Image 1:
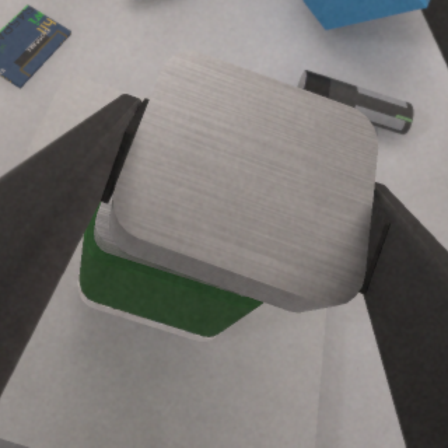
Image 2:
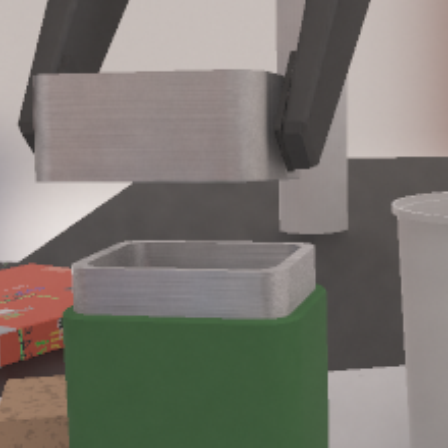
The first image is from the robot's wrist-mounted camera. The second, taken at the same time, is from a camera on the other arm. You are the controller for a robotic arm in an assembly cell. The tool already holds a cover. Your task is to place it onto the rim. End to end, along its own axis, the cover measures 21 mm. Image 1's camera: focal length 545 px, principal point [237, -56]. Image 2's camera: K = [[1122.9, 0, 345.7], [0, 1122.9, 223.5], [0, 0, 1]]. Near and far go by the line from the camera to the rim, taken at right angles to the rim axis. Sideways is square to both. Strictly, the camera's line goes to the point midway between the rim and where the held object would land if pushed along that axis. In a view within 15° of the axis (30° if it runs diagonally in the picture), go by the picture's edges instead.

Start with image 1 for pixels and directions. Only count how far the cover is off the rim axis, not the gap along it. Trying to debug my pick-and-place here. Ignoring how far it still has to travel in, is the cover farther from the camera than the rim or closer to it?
Closer
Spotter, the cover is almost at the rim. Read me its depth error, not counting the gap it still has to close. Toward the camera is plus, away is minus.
+0.8 mm
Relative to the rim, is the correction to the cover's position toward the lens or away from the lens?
Away from the lens
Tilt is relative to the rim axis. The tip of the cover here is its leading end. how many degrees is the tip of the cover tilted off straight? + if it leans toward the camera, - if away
-5°
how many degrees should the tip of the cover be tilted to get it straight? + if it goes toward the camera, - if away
+5°
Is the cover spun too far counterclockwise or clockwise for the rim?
Clockwise
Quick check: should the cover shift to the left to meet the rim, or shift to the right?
It should shift to the left.
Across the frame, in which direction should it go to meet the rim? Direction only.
left
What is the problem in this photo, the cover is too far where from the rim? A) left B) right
B
